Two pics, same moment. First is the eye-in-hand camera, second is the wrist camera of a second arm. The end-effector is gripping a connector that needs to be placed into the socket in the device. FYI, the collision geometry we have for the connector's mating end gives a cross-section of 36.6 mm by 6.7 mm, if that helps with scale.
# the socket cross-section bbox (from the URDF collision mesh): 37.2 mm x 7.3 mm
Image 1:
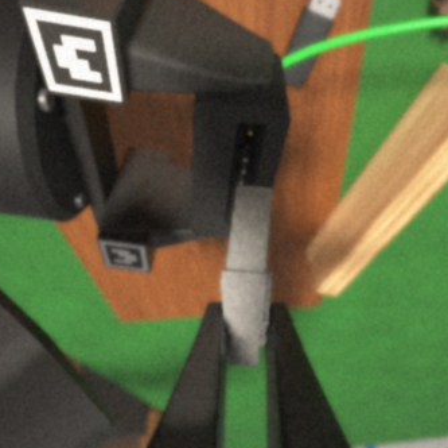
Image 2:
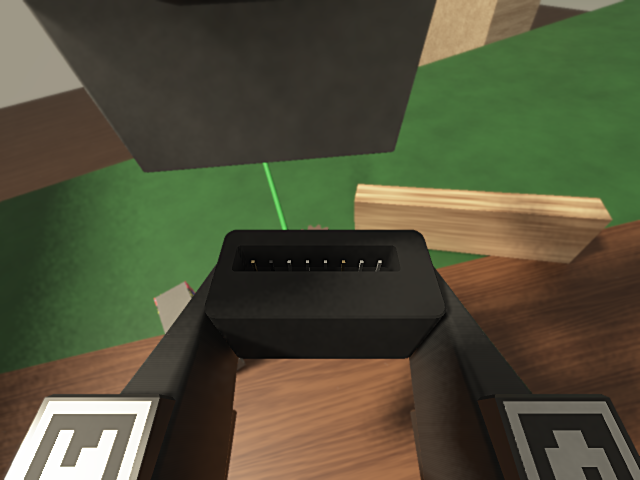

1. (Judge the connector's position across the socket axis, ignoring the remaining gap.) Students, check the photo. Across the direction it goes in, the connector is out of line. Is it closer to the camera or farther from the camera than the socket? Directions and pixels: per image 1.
Closer
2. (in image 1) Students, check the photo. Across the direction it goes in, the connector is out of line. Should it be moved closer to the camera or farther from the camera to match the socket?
Farther
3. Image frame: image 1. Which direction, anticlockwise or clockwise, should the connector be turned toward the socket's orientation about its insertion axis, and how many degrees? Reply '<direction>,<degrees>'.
clockwise,7
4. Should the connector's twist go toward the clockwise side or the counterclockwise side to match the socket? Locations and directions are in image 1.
clockwise
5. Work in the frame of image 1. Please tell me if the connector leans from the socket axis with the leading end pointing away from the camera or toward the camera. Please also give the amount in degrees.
Away, 1°
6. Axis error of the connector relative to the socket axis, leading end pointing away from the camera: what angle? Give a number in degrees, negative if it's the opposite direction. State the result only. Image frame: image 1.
1
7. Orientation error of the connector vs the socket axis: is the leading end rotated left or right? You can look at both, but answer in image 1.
Right
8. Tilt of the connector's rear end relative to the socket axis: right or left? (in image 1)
Left
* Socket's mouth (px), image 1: x=242, y=181
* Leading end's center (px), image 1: x=251, y=245
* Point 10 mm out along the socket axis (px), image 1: x=243, y=208
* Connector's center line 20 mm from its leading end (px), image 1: x=243, y=323
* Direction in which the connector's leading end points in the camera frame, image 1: [0.10, -0.85, 0.51]
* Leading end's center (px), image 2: x=272, y=148
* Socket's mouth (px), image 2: x=316, y=258
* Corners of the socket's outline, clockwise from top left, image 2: x=237, y=245, x=395, y=245, x=401, y=271, x=231, y=271
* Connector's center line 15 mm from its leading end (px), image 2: x=252, y=31
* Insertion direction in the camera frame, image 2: [0.00, 0.64, 0.77]
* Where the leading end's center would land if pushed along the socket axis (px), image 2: x=288, y=256
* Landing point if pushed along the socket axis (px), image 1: x=247, y=163
